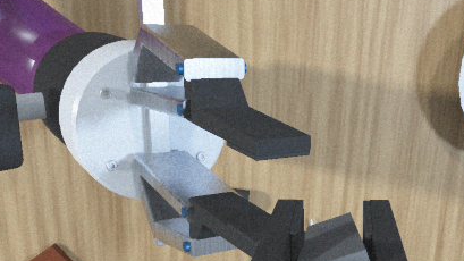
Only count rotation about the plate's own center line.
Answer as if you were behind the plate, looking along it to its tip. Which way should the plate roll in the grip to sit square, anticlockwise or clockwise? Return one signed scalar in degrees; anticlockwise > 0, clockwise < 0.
-18
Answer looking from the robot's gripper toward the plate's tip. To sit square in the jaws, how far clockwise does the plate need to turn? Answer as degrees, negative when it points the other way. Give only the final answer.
+18
